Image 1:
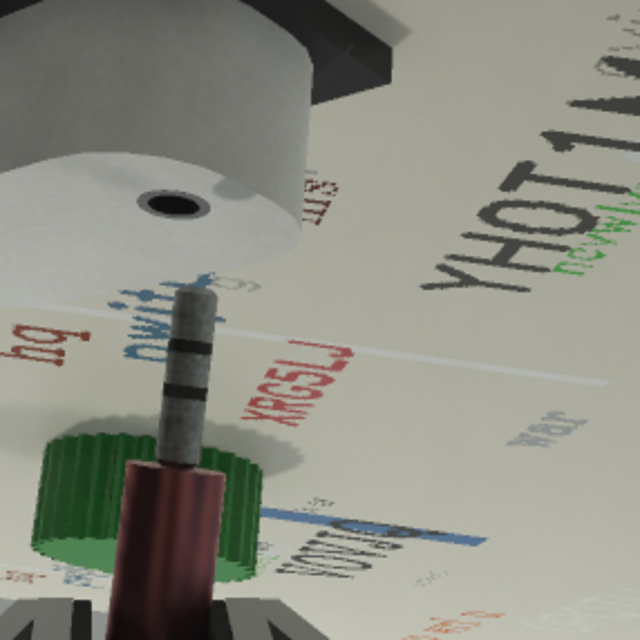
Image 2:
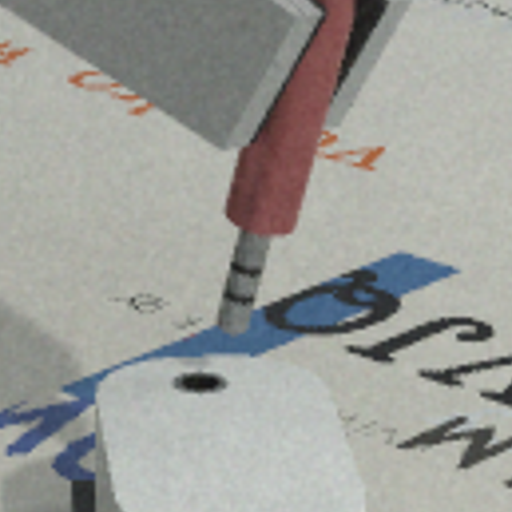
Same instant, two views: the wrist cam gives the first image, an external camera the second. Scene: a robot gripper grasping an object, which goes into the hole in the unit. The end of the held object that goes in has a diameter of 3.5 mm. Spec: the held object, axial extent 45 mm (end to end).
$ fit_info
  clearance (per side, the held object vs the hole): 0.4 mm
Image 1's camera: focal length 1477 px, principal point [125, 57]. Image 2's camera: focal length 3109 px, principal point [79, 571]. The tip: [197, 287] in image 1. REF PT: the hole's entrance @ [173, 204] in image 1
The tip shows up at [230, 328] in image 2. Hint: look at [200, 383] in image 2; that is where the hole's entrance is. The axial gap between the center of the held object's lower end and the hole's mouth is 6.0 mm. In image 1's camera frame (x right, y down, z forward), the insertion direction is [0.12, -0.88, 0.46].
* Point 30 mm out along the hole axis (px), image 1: [129, 593]
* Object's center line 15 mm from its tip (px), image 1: [174, 480]
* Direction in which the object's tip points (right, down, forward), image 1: [0.13, -0.97, 0.21]
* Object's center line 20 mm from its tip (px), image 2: [273, 167]
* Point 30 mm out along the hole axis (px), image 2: [203, 115]
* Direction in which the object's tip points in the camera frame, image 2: [-0.19, 0.79, 0.59]
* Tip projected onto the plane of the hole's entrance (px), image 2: [229, 380]
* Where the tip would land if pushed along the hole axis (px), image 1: [204, 217]
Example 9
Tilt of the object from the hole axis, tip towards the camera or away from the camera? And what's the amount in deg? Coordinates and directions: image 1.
16 degrees towards
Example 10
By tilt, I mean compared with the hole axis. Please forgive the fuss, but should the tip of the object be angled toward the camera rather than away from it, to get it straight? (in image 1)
No
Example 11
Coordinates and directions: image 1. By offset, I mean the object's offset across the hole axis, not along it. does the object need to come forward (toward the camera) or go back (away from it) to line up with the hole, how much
forward, 2 mm
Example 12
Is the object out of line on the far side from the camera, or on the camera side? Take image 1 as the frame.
On the far side from the camera, 2 mm.
